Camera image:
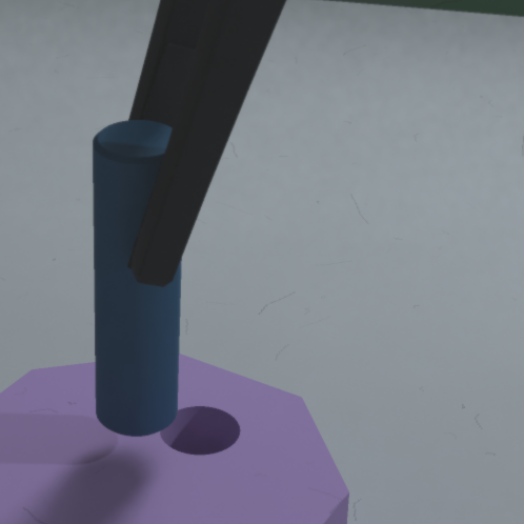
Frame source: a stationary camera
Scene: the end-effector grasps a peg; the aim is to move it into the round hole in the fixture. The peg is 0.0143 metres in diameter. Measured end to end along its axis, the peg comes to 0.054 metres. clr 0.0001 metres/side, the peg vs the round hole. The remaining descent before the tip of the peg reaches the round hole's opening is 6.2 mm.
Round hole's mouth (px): (199, 429)
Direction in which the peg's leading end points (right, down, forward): [-0.05, 0.86, 0.51]
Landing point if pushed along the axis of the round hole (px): (137, 442)

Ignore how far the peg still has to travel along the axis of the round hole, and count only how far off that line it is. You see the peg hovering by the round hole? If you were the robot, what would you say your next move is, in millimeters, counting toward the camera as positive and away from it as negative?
-3 mm

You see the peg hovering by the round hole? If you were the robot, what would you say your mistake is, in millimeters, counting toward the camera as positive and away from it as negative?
+3 mm

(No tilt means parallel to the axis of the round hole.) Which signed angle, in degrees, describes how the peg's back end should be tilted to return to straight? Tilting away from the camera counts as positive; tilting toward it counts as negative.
+3°

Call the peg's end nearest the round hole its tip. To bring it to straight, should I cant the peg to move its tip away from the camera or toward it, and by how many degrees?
Tip toward the camera, 3°

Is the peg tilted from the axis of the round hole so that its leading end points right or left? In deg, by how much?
Left, 1 degree
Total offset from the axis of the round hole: 12 mm
